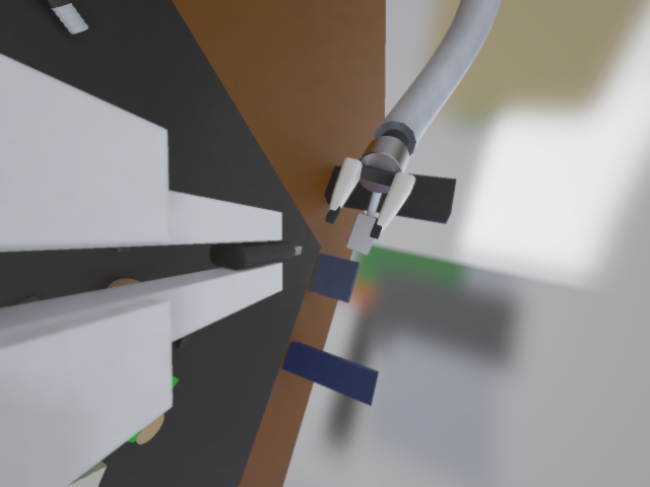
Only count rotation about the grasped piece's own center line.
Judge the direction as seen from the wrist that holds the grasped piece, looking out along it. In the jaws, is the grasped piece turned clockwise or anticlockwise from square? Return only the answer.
clockwise
